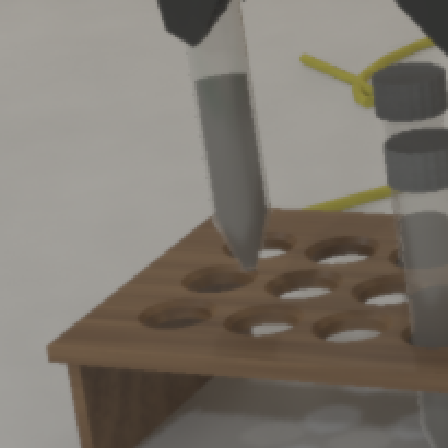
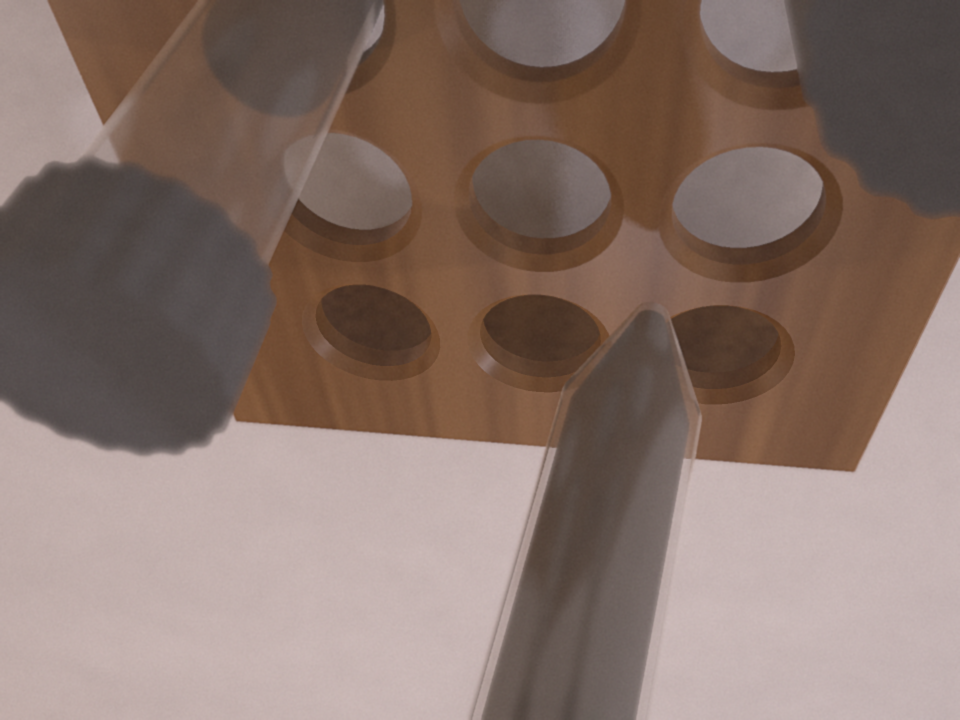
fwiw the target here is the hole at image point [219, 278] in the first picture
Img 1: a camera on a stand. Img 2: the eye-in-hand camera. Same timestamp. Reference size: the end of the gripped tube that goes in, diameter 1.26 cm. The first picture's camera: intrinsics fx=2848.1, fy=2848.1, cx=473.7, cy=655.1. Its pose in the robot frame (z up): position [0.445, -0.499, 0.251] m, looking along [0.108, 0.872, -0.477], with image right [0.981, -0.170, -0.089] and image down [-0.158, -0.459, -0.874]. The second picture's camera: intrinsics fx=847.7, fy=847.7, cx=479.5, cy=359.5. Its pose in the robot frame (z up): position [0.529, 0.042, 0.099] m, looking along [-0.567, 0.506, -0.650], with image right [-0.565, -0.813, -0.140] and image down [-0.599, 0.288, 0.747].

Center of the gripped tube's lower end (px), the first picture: (250, 269)
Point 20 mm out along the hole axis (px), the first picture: (207, 190)
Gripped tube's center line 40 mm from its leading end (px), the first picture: (220, 78)
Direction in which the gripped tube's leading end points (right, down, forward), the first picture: [0.13, 0.94, 0.30]
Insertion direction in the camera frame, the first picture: [0.09, 0.87, 0.48]
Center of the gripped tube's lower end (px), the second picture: (652, 312)
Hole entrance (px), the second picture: (538, 346)
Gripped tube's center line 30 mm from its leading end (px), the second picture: (584, 606)
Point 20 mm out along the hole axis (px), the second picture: (520, 491)
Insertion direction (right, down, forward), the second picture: [0.14, -0.75, 0.65]
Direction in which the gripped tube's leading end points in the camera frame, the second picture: [0.29, -0.79, 0.54]
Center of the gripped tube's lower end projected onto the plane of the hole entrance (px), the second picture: (652, 261)
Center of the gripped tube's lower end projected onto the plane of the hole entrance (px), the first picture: (254, 302)

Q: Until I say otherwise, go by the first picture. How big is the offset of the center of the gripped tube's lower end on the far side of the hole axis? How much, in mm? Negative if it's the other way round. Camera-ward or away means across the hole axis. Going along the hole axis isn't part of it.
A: -17

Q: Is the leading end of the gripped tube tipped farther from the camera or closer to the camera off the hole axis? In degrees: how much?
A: Closer, 11°

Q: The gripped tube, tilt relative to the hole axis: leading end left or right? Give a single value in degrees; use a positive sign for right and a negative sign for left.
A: 1

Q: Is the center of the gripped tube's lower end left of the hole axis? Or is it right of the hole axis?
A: Right

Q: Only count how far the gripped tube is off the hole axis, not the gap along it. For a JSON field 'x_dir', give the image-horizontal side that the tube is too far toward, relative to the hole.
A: right
